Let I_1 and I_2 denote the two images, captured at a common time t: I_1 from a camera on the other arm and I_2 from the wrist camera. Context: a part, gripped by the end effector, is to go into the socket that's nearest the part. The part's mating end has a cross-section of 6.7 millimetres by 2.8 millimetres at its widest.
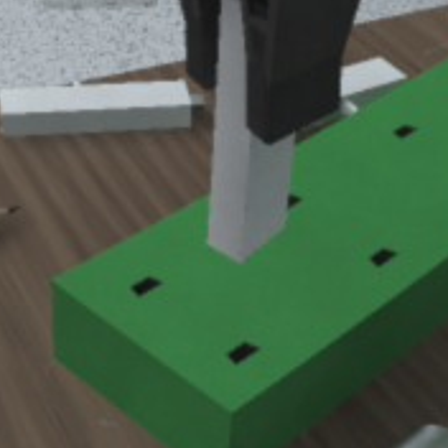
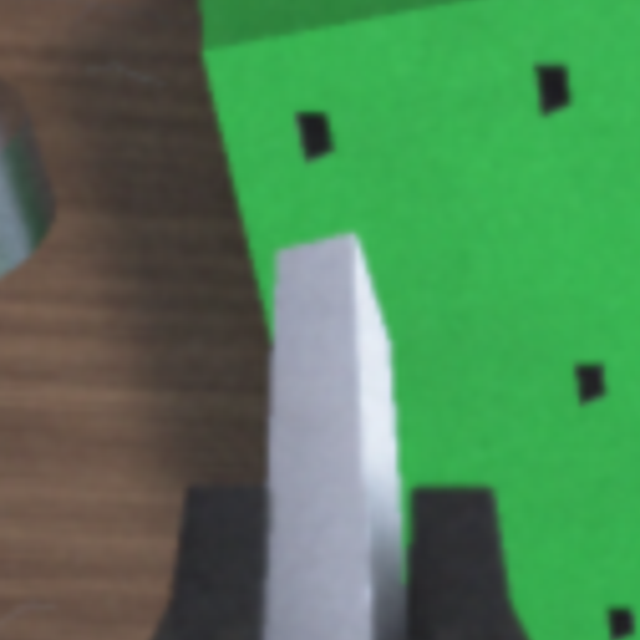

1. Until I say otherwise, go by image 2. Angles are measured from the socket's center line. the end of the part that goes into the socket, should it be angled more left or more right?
left
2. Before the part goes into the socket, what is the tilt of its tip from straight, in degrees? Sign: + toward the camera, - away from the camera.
-4.2°
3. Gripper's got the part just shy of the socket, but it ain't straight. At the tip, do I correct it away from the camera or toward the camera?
Toward
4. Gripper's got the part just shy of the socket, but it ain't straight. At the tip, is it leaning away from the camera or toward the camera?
Away
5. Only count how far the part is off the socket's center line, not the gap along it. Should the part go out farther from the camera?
Yes
